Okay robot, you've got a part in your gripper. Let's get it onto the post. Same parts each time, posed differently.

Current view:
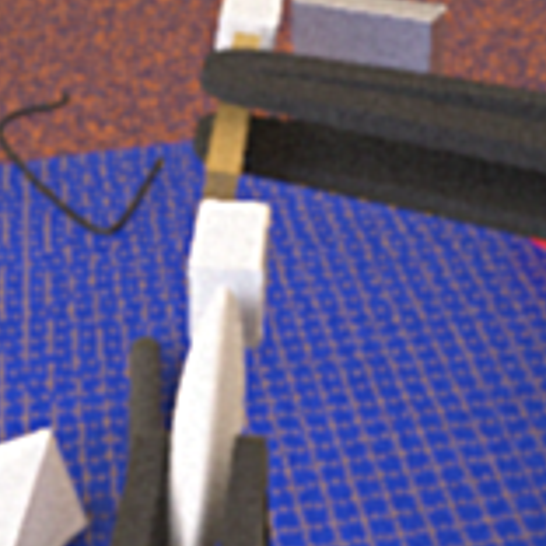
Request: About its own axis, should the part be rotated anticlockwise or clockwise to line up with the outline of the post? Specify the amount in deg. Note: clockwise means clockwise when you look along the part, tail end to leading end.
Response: Clockwise, 7°
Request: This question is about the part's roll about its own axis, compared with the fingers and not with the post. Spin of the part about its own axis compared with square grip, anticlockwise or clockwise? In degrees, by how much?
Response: Clockwise, 1°

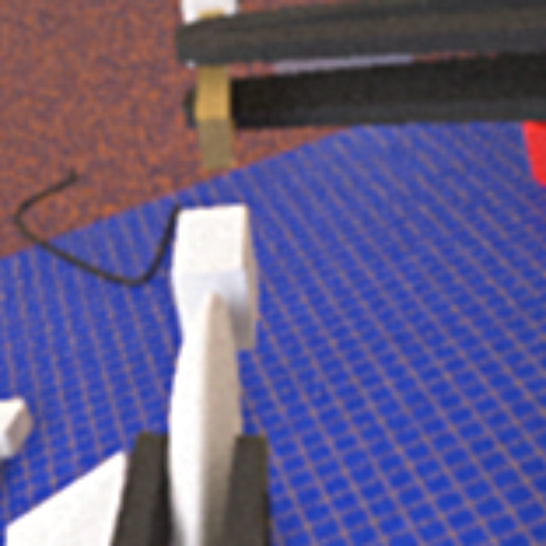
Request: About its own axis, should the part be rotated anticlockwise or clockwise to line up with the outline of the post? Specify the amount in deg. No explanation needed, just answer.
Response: Clockwise, 2°
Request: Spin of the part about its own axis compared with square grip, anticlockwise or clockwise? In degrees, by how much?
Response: Anticlockwise, 6°

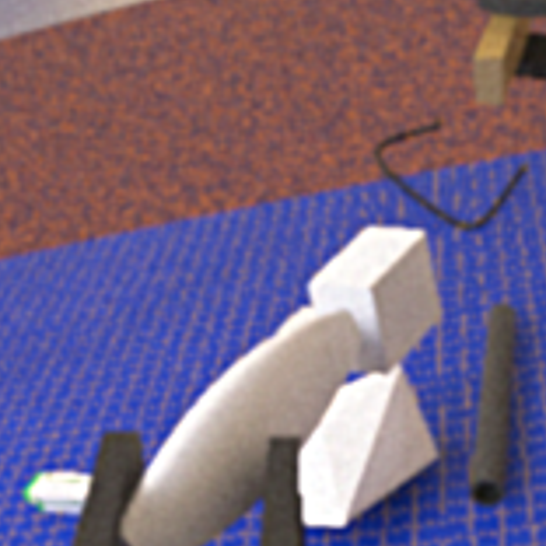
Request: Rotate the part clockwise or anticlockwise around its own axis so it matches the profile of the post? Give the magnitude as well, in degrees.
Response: Clockwise, 10°
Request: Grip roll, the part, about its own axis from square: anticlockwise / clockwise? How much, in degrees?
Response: Anticlockwise, 17°

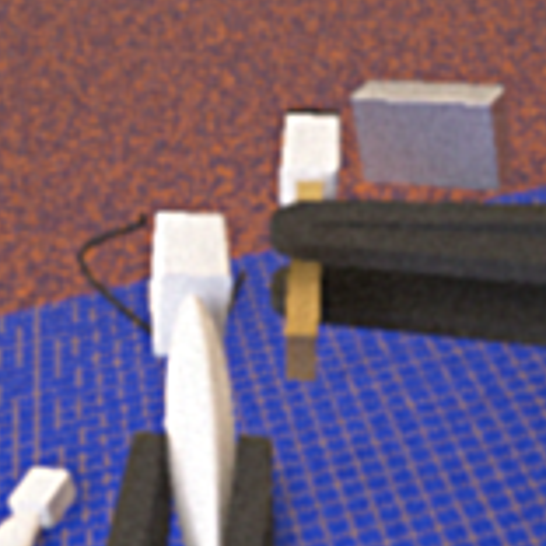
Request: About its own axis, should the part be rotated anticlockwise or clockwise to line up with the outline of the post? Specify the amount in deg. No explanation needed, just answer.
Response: Anticlockwise, 7°
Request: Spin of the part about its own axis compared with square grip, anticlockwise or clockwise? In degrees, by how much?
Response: Clockwise, 7°

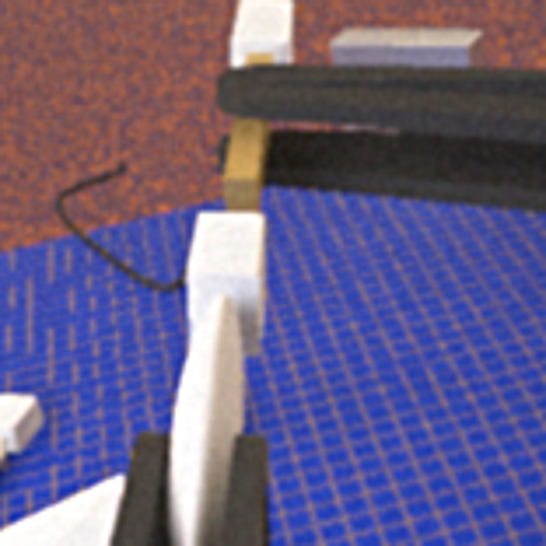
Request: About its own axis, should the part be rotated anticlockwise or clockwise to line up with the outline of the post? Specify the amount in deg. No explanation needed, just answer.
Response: 0°
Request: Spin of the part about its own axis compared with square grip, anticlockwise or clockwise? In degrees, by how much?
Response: 0°
